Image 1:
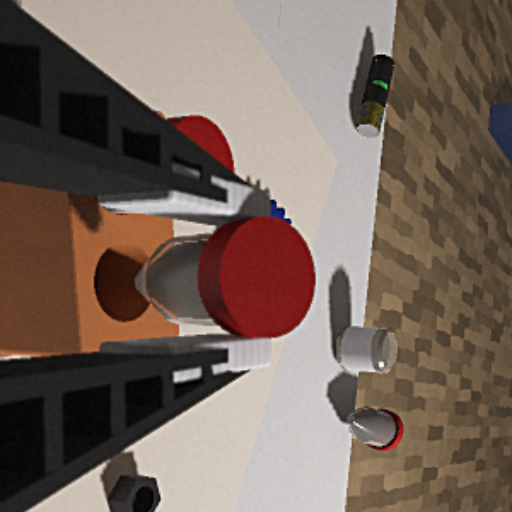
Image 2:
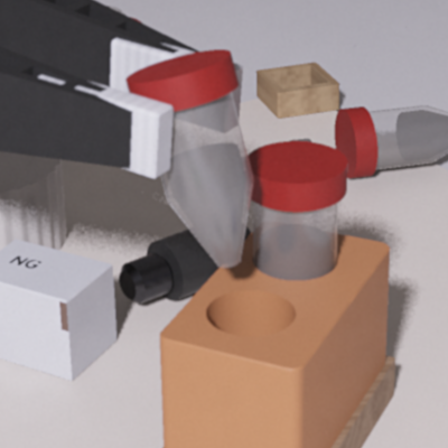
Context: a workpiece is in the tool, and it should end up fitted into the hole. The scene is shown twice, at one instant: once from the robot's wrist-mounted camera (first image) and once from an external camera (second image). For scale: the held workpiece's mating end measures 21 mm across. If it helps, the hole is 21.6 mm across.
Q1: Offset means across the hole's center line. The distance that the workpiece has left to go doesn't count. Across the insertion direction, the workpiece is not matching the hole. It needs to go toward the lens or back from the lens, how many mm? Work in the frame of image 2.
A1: Toward the lens, 2.9 mm.
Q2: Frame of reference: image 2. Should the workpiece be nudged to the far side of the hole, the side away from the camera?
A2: No
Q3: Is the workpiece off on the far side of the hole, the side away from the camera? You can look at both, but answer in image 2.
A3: Yes
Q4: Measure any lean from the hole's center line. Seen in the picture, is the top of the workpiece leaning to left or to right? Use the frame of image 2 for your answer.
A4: left
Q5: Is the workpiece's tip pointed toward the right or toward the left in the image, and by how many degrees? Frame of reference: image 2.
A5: Toward the right, 13°
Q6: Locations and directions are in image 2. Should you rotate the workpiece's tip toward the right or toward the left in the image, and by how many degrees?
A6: Toward the left, 13°
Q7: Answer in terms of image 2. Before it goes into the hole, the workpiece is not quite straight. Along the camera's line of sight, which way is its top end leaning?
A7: Away from the camera
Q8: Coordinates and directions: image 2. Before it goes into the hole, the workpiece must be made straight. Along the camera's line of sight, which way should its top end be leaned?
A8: Toward the camera
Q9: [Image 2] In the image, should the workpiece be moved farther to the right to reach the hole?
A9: Yes
